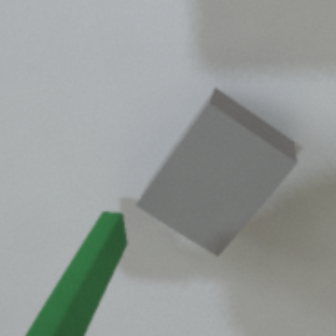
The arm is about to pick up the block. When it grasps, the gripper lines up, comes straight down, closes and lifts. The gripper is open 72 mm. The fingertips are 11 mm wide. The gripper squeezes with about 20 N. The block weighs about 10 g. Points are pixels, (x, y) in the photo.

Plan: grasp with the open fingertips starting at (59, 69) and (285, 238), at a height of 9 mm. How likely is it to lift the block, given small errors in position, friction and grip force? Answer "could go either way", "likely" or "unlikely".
likely
